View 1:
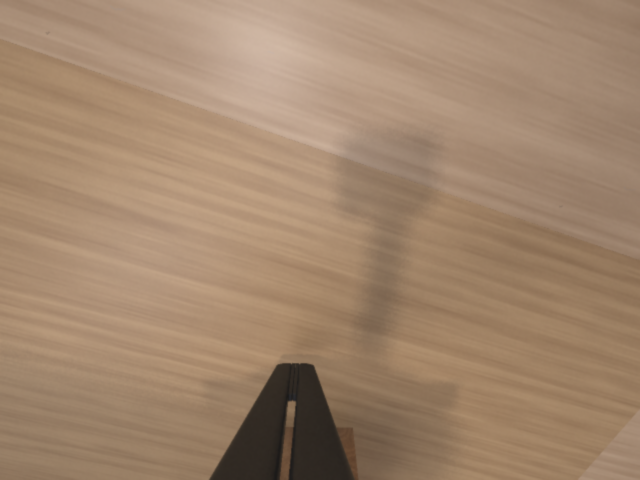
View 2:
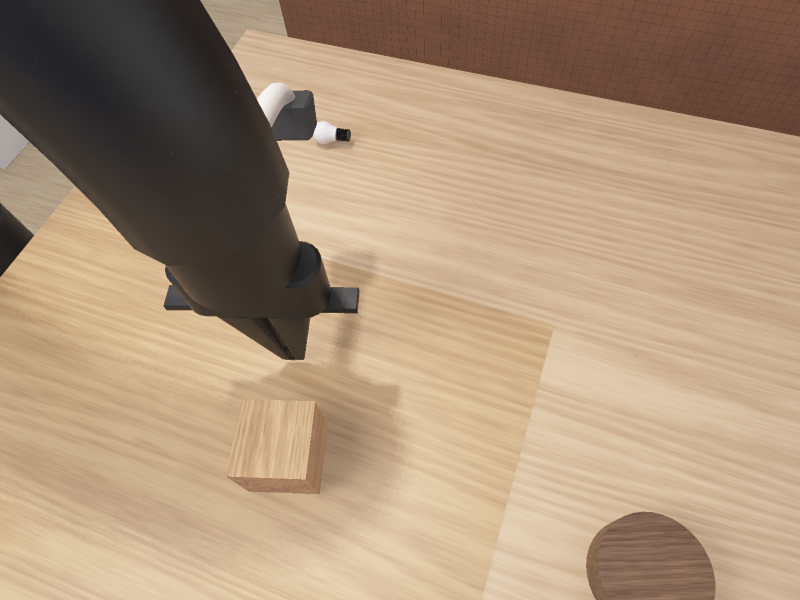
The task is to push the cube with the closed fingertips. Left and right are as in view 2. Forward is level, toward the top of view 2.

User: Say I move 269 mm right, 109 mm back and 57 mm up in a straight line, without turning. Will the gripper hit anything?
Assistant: No.
